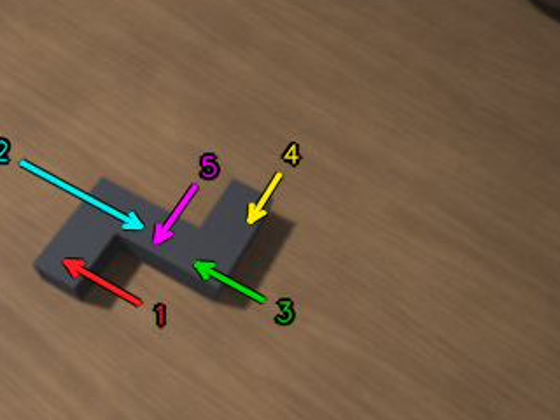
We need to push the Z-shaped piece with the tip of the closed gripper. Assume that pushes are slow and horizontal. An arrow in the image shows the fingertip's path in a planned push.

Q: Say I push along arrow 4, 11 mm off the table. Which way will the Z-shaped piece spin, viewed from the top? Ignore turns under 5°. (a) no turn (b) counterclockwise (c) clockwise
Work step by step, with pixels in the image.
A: The push goes from [279, 174] to [250, 220].
In the image, it goes mostly down.
The center of mass is at [158, 239].
The push's line passes right of the center of mass.
Pushing down, right of the center of mass, turns it clockwise.
Answer: c
